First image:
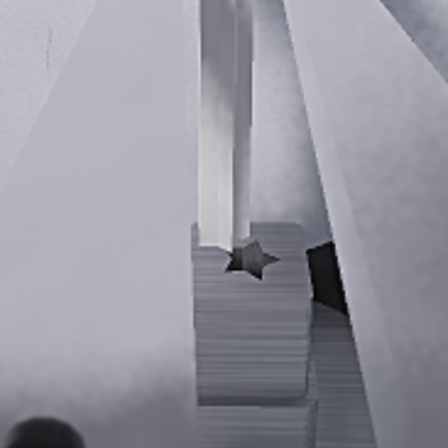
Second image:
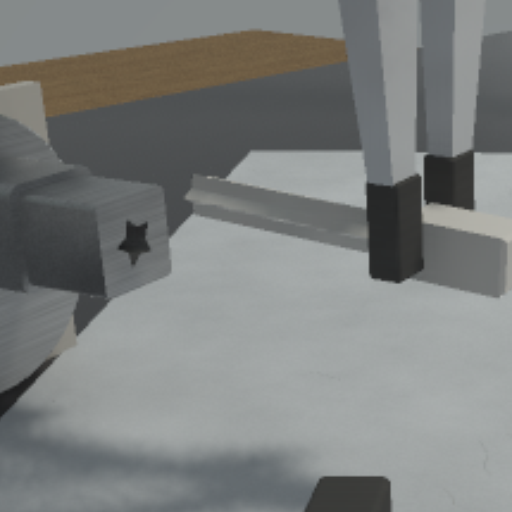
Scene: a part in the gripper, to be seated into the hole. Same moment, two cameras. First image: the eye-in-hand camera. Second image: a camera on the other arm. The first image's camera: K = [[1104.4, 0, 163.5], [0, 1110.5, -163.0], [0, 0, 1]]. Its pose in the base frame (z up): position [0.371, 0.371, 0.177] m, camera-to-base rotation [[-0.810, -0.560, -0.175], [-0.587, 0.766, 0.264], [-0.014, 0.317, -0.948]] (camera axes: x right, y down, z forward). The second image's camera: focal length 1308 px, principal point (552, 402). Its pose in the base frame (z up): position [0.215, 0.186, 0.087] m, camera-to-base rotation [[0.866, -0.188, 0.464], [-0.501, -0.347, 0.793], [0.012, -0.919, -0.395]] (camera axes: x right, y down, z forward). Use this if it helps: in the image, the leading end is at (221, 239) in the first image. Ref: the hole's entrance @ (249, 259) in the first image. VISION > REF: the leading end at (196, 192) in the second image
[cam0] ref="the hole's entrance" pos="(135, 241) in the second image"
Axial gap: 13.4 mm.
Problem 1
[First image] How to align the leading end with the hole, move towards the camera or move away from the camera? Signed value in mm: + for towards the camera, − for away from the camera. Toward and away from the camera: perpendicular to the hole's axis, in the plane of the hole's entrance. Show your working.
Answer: The first image: leading end at (221, 239), hole at (249, 259)
The second image: leading end at (196, 192), hole at (135, 241)
Let g be the gap along the axis, d the offset away from the first image's camera, and s the offset to the right in the first image
s ≈ -5.2 mm
In the first image it looks 3.0 mm out along the axis: 0.78 g + 0.63 d + 0.01 s = 3.0
In the second image it looks -12.8 mm across the axis (down is positive): 0.96 d + 0.29 s = -12.8
Solving: g = 13.4 mm, d = -11.8 mm
=> -11.8

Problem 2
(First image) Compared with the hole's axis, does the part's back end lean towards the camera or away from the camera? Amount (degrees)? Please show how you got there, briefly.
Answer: Leading end at (221, 239)
30 mm back along its center line: (223, 82)
If it were straight, that would be at (224, 88)
The difference has a component of 6.2 px away from the camera
At about 3.16 px/mm, that's 6.2 / 3.16 = 2.0 mm
Its back end leans asin(2.0 / 30) = 4° that way, so its leading end points towards the camera
=> 4° away

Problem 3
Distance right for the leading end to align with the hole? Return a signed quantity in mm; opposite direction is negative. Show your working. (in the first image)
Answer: Leading end at (221, 239), hole at (249, 259)
Gap along the axis ≈ 13.4 mm
Pushed straight in, it lands at (220, 302)
Its miss has a component of 28.0 px left
Scale that way ≈ 5.44 px/mm
Offset = 28.0 / 5.44 = 5.1 mm
=> 5.1

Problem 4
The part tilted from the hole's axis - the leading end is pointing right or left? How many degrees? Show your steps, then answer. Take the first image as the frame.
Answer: Leading end at (221, 239)
30 mm back along its center line: (223, 82)
If it were straight, that would be at (224, 88)
The difference has a component of 1.4 px left
At about 5.97 px/mm, that's 1.4 / 5.97 = 0.2 mm
Its back end leans asin(0.2 / 30) = 0° that way
=> 0°
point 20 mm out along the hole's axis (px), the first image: (251, 168)
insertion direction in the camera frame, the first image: [0.00, 0.95, 0.32]
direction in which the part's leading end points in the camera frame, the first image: [0.00, 0.97, 0.25]
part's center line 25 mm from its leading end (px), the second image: (291, 212)
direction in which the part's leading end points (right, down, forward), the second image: [-0.91, -0.23, 0.34]
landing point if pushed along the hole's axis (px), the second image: (147, 185)

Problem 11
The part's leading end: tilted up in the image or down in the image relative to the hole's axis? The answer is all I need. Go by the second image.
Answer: up

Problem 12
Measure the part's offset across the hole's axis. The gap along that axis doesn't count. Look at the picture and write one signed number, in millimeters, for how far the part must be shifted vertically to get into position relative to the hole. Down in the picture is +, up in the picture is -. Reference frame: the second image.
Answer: +12.7 mm

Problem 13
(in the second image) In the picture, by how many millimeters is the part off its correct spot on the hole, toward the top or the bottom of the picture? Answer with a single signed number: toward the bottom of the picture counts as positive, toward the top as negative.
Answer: -12.7 mm
